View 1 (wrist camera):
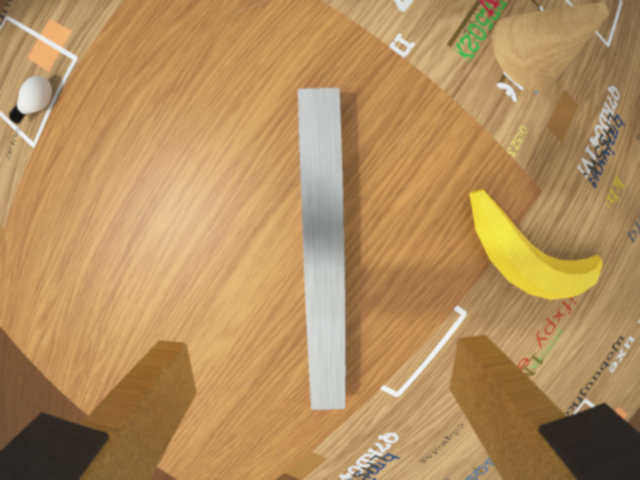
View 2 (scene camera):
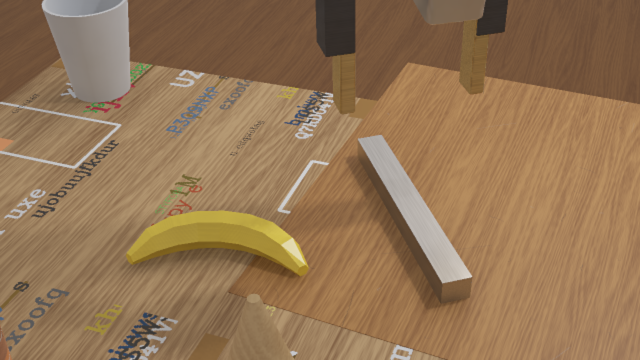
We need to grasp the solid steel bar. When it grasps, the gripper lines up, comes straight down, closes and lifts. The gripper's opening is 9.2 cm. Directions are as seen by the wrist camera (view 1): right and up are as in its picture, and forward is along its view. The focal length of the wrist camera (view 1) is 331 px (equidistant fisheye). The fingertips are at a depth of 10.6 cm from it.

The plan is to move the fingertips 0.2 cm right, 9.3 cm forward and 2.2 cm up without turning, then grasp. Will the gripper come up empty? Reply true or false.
false

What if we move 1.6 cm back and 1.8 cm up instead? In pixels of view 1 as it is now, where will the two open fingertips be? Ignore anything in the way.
[169, 333] and [476, 328]

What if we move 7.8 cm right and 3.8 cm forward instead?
[391, 340] and [552, 322]
